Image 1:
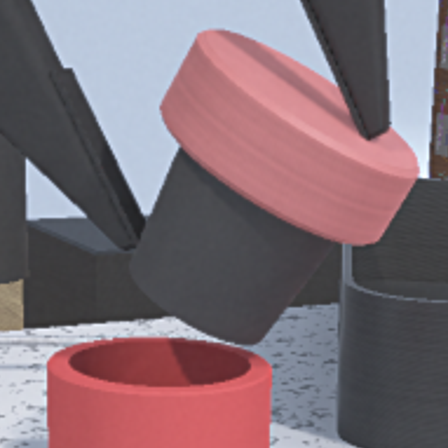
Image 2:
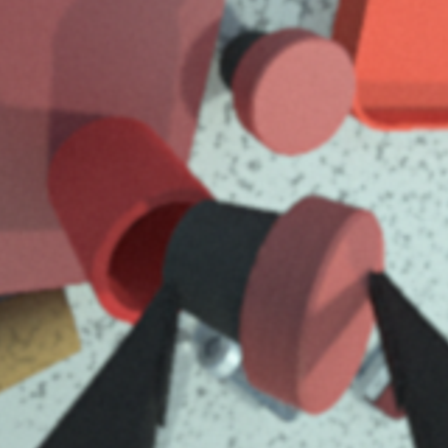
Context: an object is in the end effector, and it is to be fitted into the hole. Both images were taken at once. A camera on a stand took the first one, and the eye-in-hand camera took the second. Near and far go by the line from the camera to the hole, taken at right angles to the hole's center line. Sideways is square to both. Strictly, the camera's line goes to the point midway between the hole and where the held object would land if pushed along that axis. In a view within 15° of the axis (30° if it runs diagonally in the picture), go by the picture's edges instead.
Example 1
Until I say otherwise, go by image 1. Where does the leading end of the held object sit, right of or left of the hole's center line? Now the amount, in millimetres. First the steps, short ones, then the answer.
Leading end at [197, 300], hole at [160, 362]
Gap along the axis ≈ 9.4 mm
Pushed straight in, it lands at [196, 357]
Its miss has a component of 35.8 px right
Scale that way ≈ 6.31 px/mm
Offset = 35.8 / 6.31 = 5.7 mm
Answer: Right, 5.7 mm

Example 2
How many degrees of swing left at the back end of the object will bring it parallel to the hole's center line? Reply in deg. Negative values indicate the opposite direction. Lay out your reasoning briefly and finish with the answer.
Leading end at [197, 300]
30 mm back along its center line: [289, 141]
If it were straight, that would be at [200, 108]
The difference has a component of 89.2 px right
At about 6.56 px/mm, that's 89.2 / 6.56 = 13.6 mm
Its back end leans asin(13.6 / 30) = 27° that way, so its leading end points left
Answer: +27

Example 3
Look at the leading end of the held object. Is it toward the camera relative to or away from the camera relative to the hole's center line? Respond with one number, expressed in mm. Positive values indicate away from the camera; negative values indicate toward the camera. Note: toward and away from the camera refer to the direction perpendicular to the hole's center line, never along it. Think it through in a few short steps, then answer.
Image 1: leading end at [197, 300], hole at [160, 362]
Image 2: leading end at [197, 251], hole at [166, 257]
Let g be the gap along the axis, d the offset away from image 1's camera, and s the offset to the right in image 1
s ≈ 5.7 mm
In image 1 it looks 10.1 mm out along the axis: 0.97 g + 0.25 d = 10.1
In image 2 it looks 3.2 mm out along the axis: 0.64 g - 0.76 d + 0.07 s = 3.2
Solving: g = 9.3 mm, d = 4.2 mm
Answer: +4.2

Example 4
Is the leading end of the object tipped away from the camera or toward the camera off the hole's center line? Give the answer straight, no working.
Away
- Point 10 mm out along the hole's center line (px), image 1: [161, 301]
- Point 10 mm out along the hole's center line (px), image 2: [183, 281]
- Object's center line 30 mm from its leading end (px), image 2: [315, 296]
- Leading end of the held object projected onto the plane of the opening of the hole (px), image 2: [181, 230]

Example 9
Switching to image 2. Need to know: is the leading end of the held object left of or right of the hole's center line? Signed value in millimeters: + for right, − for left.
+6.1

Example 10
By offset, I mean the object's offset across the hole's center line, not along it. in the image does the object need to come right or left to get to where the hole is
left

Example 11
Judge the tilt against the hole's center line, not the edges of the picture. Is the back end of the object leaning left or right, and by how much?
Right, 26°

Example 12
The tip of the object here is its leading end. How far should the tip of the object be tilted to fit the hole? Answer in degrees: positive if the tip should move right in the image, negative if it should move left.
+26°
